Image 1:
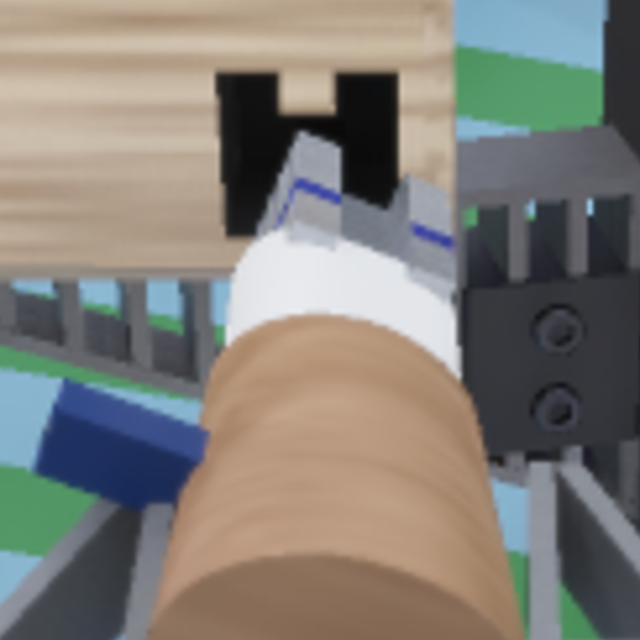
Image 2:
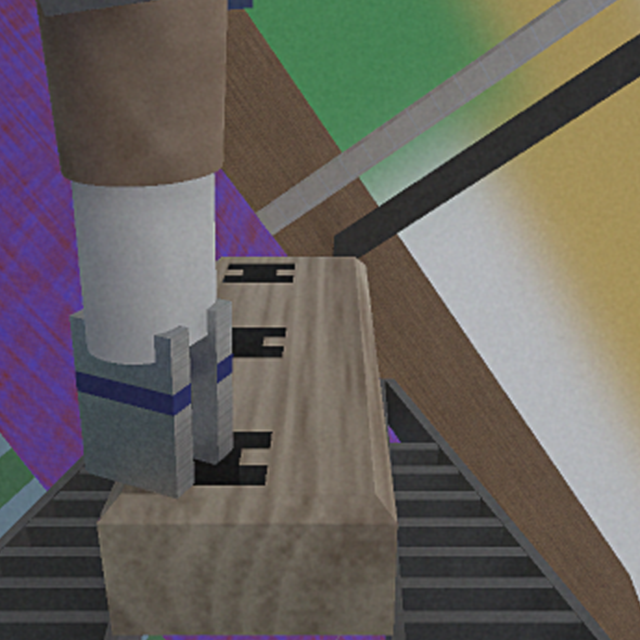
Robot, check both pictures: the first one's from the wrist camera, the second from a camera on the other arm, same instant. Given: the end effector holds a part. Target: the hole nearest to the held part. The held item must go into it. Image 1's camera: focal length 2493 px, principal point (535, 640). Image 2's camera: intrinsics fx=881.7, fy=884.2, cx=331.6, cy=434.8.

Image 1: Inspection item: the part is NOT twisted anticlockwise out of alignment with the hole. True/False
True

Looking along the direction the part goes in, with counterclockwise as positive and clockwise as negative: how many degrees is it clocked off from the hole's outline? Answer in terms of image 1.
-24°

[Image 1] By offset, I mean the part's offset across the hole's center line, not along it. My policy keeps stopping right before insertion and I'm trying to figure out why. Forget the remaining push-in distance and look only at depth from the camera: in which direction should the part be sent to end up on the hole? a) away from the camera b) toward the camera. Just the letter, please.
b

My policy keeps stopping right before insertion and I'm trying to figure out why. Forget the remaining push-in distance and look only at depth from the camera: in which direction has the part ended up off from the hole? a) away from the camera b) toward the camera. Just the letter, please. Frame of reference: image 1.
a

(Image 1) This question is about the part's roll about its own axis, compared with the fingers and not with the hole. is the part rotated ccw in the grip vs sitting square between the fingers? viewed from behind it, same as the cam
no

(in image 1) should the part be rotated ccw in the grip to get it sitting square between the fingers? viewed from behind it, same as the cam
yes

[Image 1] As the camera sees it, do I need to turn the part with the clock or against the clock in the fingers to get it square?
against

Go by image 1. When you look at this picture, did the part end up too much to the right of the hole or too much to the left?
right

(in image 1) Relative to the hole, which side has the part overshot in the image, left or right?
Right

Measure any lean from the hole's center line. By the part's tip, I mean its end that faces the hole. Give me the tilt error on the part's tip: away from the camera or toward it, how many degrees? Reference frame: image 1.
Away from the camera, 3°

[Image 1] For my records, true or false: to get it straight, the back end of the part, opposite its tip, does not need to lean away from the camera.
False

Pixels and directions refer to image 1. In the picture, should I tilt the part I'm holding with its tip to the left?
No

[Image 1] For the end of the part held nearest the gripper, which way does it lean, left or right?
right

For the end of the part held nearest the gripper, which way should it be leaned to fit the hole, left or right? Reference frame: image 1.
left
